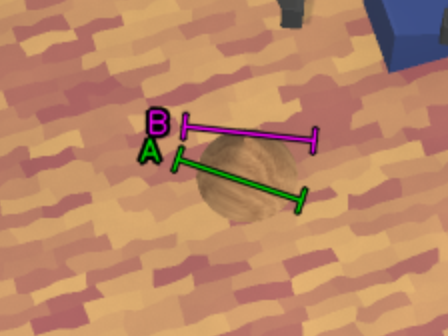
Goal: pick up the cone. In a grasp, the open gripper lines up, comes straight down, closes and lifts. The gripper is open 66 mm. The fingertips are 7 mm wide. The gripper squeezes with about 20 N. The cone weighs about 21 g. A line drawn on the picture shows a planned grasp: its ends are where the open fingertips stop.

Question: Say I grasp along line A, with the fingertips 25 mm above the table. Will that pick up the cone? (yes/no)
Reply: no
